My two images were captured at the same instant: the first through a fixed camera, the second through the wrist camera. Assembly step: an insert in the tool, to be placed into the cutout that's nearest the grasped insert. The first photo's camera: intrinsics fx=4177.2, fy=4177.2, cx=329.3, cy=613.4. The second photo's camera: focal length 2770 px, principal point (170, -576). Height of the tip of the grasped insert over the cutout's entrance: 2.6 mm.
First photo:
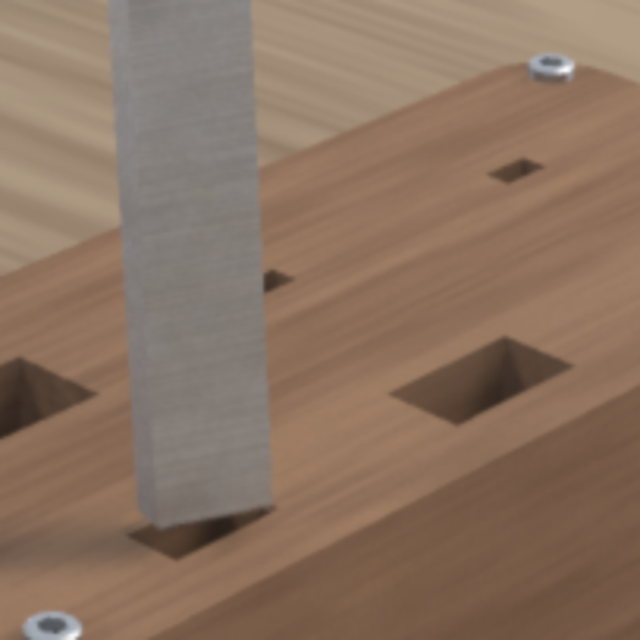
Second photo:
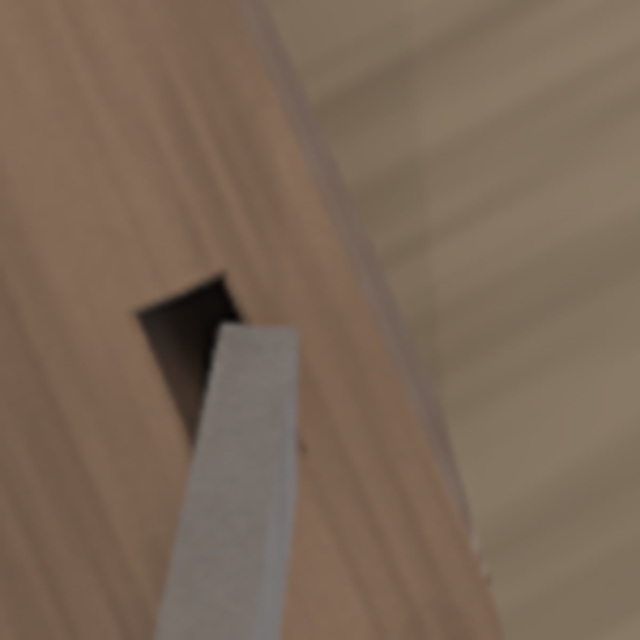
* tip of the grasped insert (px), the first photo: (205, 510)
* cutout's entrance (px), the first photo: (199, 519)
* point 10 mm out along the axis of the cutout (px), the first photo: (201, 422)
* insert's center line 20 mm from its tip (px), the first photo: (194, 304)
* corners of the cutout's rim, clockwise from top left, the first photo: (124, 531), (221, 484), (272, 508), (175, 557)
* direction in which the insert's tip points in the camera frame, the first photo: [0.03, 0.90, 0.44]
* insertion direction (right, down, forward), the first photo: [-0.04, 0.86, 0.51]
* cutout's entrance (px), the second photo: (216, 384)
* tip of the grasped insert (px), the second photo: (259, 407)
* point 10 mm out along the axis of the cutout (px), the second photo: (220, 440)
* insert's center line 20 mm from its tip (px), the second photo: (237, 540)
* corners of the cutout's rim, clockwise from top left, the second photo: (134, 316), (223, 278), (299, 452), (210, 490)
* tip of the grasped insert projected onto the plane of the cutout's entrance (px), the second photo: (258, 393)
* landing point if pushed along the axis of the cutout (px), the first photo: (204, 535)
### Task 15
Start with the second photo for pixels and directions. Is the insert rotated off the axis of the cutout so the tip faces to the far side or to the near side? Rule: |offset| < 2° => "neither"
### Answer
neither
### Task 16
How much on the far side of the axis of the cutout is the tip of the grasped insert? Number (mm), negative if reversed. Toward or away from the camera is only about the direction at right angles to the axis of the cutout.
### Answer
0.8
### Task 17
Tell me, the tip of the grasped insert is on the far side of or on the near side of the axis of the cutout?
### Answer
far side
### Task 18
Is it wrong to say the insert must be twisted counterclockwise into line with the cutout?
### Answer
No
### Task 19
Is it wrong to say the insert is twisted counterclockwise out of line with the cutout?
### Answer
Yes
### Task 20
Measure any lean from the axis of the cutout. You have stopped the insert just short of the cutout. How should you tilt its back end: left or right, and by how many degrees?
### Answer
Right, 6°
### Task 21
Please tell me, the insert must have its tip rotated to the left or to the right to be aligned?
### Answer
To the left.
